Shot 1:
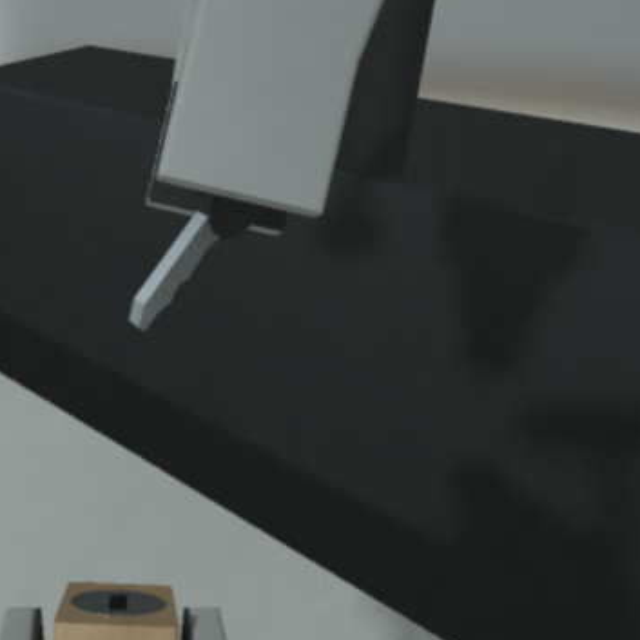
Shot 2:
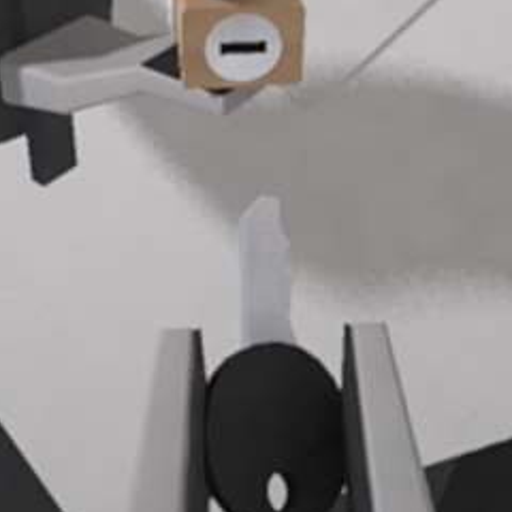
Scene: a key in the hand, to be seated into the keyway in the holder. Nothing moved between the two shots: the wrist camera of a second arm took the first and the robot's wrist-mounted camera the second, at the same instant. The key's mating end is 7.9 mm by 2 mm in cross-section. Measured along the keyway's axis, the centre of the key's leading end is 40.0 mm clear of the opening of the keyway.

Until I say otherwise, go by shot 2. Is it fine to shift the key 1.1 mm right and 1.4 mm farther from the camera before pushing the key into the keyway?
Not yet. That move goes the wrong way. Tilt the key's tail end 10° right and 33° closer to the camera, pivoting on its tip. Turn it 25° counterclockwise, as seen from its tail end. Move the key 1.1 mm right and 1.4 mm closer to the camera. Then push it straight in.

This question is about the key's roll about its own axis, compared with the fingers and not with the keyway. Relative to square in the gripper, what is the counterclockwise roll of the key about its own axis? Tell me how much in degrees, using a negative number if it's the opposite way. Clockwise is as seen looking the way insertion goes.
-30
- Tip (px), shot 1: (136, 325)
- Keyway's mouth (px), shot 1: (118, 602)
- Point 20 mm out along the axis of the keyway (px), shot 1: (122, 459)
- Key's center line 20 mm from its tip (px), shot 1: (212, 220)
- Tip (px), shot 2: (267, 198)
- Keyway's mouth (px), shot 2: (243, 47)
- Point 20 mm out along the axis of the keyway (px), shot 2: (256, 108)
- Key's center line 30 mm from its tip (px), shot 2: (275, 448)
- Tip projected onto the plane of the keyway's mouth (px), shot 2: (238, 55)
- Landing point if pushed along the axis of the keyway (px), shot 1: (129, 604)
